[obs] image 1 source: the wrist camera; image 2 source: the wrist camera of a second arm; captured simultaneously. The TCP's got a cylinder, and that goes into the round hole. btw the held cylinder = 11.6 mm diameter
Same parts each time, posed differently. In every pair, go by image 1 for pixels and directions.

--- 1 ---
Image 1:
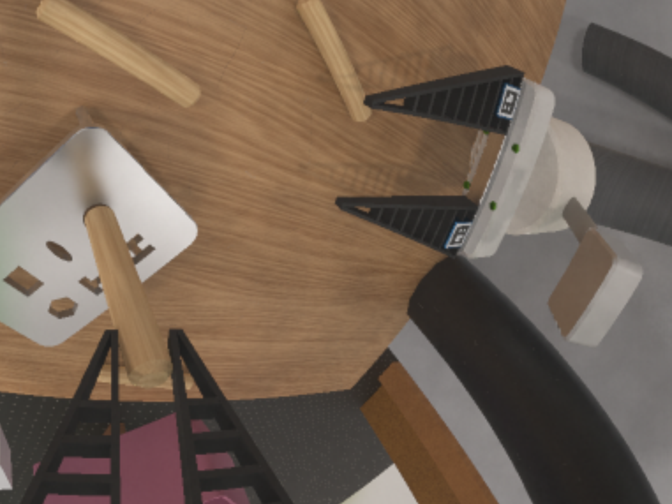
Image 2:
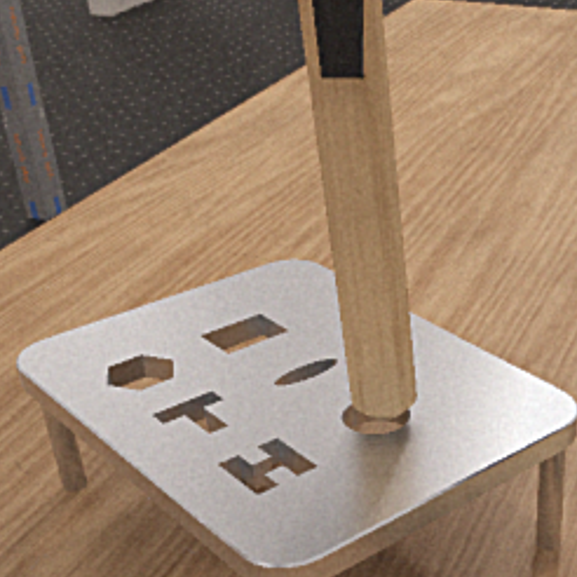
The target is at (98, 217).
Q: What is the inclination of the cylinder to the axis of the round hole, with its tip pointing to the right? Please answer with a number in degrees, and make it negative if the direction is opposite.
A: -0.8
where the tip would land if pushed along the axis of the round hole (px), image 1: (98, 214)

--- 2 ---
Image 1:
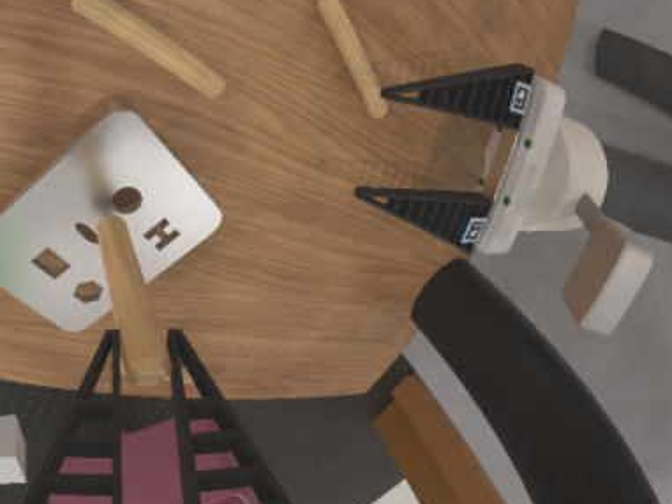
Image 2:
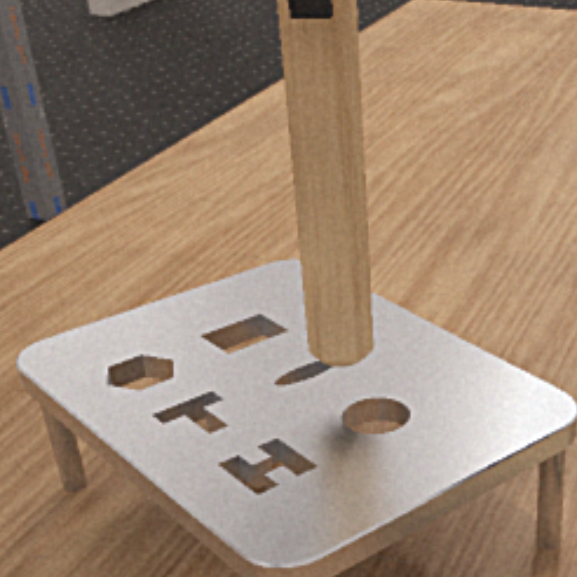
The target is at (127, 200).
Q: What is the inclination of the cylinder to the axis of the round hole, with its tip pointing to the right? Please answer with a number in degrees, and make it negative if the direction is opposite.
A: -0.2
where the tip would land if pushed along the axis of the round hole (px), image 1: (108, 215)

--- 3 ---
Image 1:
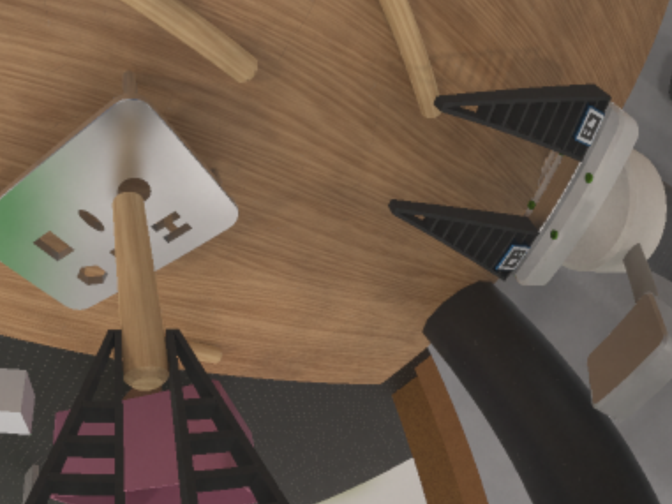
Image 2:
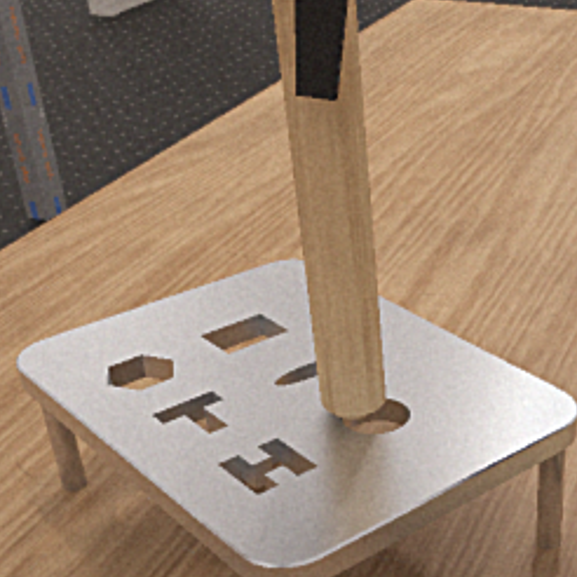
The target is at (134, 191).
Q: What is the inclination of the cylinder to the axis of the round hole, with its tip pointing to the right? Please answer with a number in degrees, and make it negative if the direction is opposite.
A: -2.3
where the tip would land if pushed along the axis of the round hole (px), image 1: (127, 200)

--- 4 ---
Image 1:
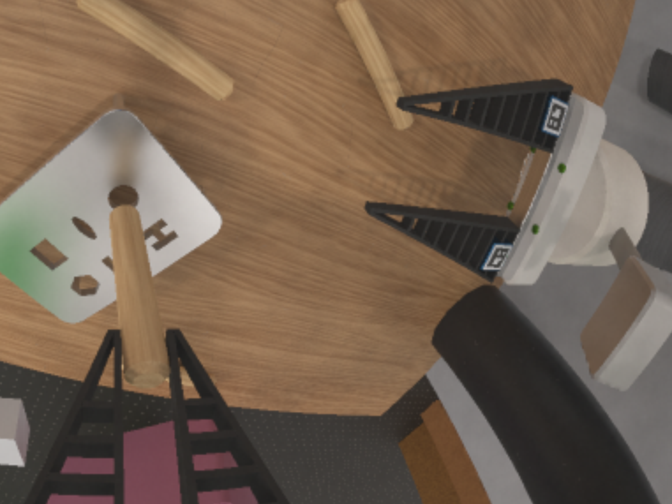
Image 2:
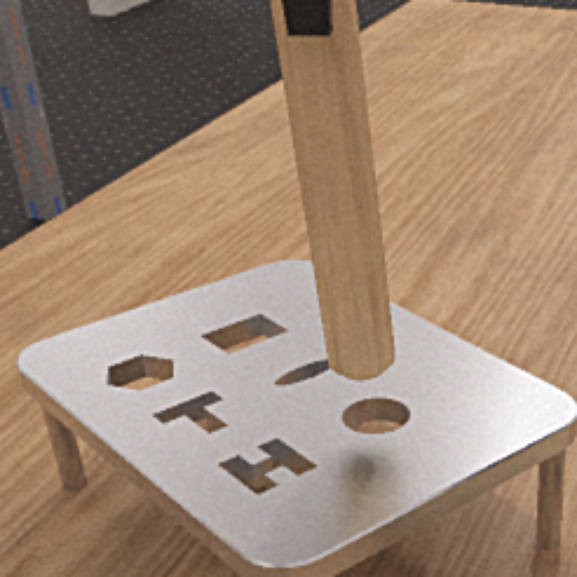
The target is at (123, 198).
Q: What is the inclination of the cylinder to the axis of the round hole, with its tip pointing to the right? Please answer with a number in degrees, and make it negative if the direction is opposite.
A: -3.4
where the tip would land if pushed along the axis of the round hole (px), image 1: (123, 202)
